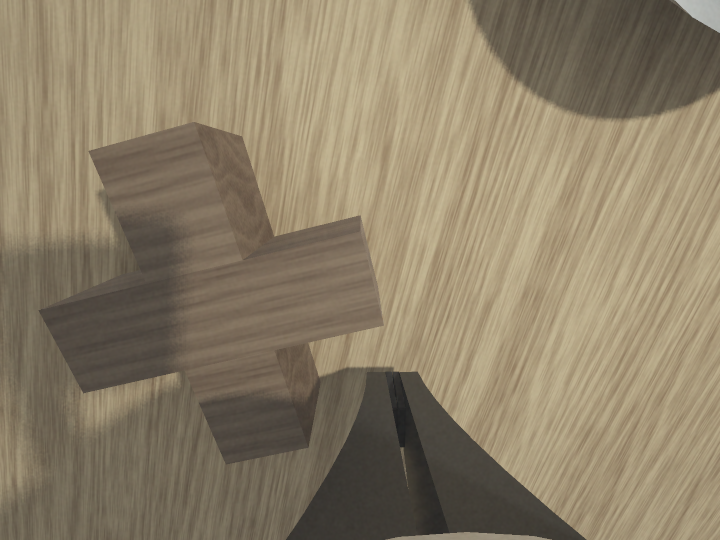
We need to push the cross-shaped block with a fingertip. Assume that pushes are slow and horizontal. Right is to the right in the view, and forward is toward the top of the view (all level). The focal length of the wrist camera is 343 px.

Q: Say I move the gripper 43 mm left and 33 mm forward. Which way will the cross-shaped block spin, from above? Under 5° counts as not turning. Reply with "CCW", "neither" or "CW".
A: neither

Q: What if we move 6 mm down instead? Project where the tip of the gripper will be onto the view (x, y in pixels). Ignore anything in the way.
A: [390, 378]
